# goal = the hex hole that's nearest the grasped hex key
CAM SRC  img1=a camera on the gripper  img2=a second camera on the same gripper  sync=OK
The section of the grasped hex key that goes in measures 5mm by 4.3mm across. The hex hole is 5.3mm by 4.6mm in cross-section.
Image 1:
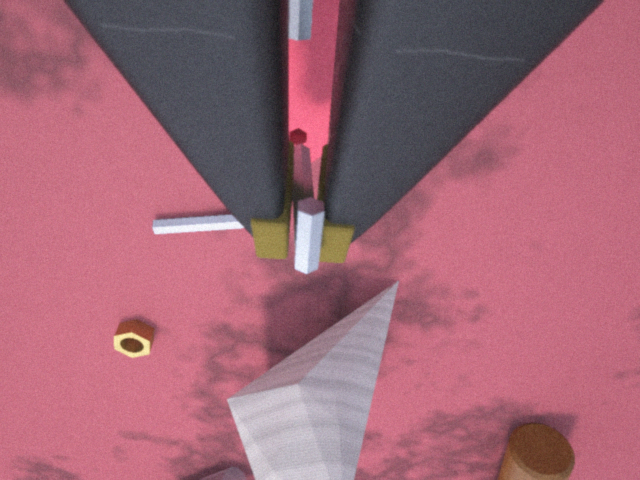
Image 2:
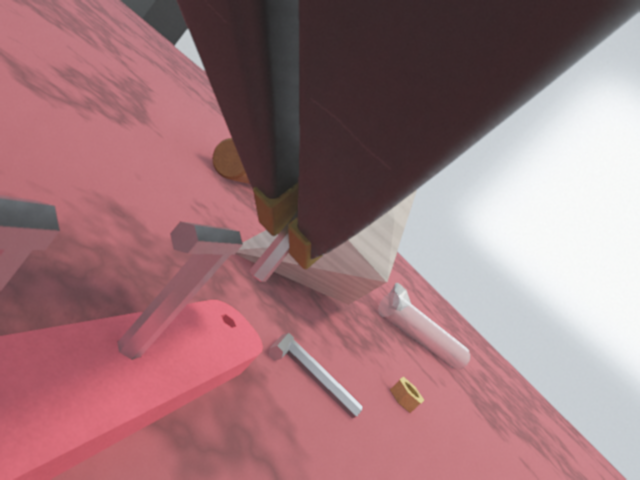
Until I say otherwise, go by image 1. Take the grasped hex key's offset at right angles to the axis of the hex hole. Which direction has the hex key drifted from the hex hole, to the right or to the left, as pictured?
It has drifted to the right.
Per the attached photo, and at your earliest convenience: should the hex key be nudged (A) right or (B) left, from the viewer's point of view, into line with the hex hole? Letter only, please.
B
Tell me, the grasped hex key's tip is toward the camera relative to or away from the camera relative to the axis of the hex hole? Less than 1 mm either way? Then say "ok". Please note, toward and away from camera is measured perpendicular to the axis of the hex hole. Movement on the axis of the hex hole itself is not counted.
toward
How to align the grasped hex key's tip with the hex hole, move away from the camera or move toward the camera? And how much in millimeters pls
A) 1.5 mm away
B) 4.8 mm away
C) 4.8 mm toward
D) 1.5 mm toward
B
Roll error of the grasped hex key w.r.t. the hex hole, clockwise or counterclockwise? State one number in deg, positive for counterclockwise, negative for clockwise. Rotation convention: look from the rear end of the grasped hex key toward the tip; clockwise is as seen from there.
0
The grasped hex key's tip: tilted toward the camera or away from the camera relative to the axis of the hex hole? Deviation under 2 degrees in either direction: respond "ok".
toward
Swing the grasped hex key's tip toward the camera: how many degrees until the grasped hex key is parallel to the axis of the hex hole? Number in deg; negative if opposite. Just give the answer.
-4
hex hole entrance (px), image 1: (298, 137)
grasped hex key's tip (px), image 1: (300, 151)
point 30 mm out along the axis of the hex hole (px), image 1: (291, 203)
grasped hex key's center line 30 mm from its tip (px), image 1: (306, 241)
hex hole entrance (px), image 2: (228, 320)
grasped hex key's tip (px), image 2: (256, 276)
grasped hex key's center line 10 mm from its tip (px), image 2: (281, 246)
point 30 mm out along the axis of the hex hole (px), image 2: (302, 239)
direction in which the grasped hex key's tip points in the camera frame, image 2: [-0.63, 0.77, 0.07]
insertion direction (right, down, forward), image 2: [-0.67, 0.72, 0.16]
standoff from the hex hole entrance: 15.9 mm
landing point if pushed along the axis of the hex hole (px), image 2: (217, 320)
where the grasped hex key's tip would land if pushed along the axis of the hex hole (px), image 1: (302, 120)
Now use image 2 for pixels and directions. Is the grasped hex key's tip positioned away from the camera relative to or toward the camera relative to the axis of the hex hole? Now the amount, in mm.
toward, 4.3 mm
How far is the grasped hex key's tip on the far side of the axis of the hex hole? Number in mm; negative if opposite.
-4.3
